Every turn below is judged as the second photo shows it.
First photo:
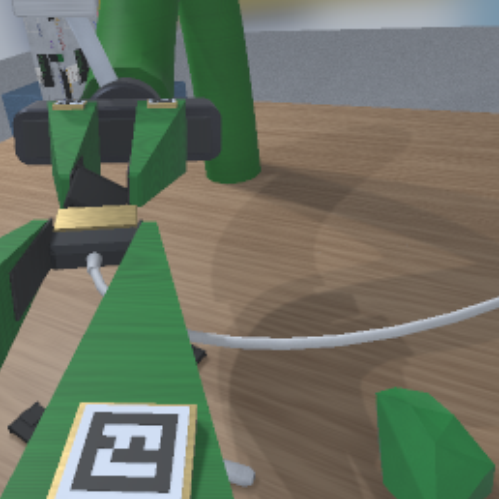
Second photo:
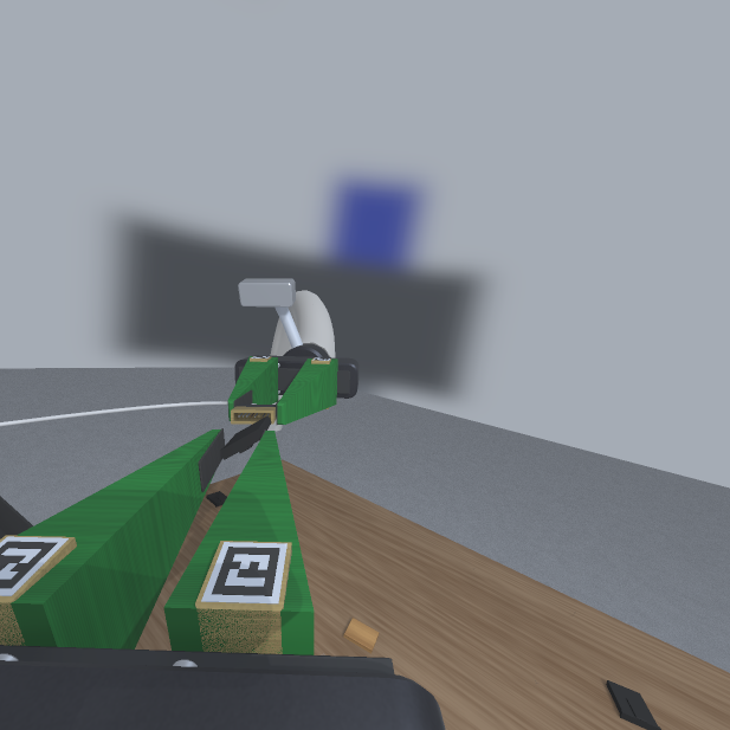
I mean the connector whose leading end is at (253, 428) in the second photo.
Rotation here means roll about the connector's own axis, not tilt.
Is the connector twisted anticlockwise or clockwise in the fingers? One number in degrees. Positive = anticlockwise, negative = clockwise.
31
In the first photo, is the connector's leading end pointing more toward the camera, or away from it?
toward
